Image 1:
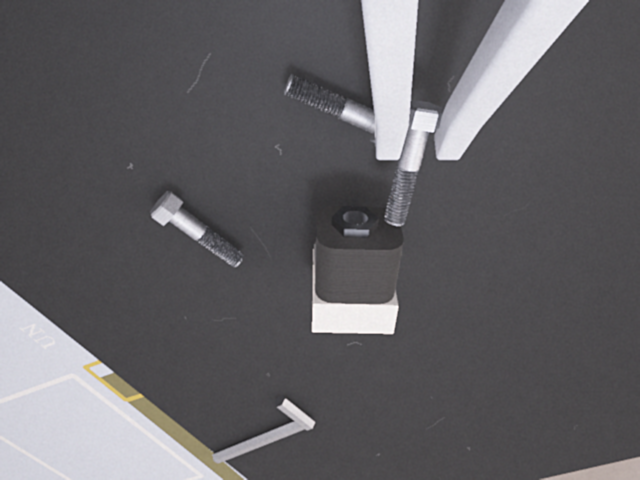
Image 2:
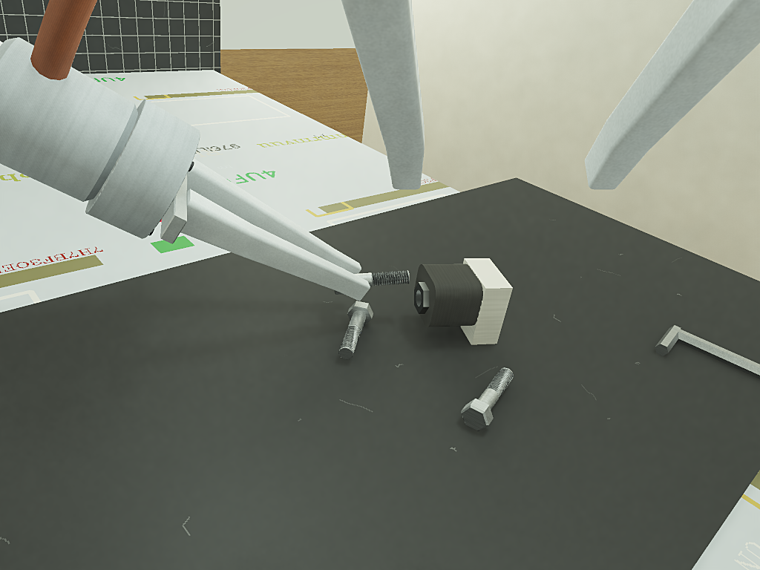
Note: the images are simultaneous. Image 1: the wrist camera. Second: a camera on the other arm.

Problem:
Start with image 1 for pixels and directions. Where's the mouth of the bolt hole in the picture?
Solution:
(355, 217)

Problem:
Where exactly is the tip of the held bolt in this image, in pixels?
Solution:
(394, 220)

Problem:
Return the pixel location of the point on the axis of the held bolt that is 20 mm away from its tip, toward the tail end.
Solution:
(407, 170)

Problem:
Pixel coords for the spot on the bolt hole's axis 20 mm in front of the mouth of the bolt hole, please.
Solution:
(359, 171)

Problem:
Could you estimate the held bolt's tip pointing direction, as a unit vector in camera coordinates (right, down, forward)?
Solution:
[-0.15, 0.86, 0.49]

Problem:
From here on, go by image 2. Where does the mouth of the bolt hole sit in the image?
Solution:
(418, 298)

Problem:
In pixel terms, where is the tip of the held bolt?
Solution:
(408, 277)

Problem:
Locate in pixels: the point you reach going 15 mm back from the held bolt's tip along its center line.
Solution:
(382, 278)

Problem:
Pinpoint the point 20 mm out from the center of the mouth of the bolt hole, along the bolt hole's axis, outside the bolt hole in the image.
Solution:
(384, 298)

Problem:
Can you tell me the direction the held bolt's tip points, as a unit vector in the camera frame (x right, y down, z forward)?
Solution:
[0.99, -0.07, 0.10]

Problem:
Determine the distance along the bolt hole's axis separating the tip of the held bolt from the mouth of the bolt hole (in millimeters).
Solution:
2.8

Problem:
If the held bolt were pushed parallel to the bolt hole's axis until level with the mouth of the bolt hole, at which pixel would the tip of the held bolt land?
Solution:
(413, 277)

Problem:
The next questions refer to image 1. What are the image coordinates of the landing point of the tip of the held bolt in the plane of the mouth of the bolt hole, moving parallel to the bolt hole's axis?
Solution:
(393, 226)

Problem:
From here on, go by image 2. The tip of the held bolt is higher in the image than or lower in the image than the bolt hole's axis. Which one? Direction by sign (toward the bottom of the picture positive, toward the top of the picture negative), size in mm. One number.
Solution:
-12.0

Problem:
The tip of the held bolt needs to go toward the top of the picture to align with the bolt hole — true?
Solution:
No

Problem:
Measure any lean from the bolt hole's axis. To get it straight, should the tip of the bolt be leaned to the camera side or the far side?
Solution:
Lean it 9.9° to the far side.

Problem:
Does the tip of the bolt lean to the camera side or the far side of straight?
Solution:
It leans to the camera side, by 9.9°.

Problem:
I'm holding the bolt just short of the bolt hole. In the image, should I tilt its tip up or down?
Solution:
Down

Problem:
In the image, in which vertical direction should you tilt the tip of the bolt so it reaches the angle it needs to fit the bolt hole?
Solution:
Down

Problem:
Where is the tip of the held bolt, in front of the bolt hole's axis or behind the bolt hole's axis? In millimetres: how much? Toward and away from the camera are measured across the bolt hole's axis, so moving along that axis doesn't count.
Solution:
8.9 mm behind

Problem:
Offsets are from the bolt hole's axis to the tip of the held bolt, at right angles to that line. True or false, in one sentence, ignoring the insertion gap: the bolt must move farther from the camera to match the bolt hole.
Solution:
False, it must not move farther from the camera.

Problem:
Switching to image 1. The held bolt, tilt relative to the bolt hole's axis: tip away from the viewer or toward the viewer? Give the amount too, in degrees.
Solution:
8.8° toward

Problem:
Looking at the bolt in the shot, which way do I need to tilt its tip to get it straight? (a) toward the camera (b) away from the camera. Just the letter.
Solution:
b

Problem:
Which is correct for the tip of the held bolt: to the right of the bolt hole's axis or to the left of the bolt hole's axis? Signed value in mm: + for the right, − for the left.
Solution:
14.6

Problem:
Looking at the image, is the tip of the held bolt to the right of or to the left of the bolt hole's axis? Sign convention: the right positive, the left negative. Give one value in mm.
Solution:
14.6
